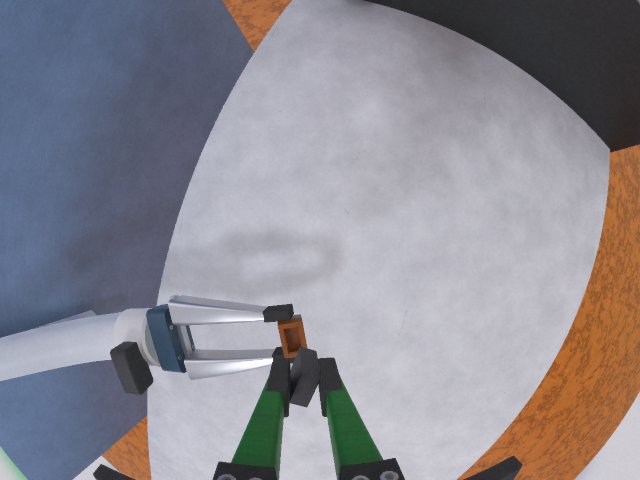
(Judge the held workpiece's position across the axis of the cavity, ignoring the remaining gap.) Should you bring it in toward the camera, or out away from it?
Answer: Out away from it

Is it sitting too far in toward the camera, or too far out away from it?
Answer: Too far in toward the camera

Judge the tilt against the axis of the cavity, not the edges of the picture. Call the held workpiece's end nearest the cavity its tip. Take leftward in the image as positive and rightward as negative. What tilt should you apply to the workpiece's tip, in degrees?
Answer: 3°

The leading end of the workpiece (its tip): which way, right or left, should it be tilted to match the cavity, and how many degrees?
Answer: Left, 3°

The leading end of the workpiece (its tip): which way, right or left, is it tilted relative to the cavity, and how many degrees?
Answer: Right, 3°

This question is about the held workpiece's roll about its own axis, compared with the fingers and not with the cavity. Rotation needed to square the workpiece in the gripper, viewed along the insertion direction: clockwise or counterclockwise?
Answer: Counterclockwise

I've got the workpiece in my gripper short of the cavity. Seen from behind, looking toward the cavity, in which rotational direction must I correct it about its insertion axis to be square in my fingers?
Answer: Counter-clockwise

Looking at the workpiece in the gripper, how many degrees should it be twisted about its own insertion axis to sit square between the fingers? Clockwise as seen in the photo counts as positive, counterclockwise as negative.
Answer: -20°

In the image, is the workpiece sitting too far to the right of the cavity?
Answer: Yes

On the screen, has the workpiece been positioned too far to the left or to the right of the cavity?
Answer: It has been positioned too far to the right.

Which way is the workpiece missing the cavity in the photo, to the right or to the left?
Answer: It's missing it to the right.

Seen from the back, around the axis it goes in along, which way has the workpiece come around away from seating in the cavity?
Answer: Clockwise

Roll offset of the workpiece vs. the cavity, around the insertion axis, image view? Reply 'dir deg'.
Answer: cw 29
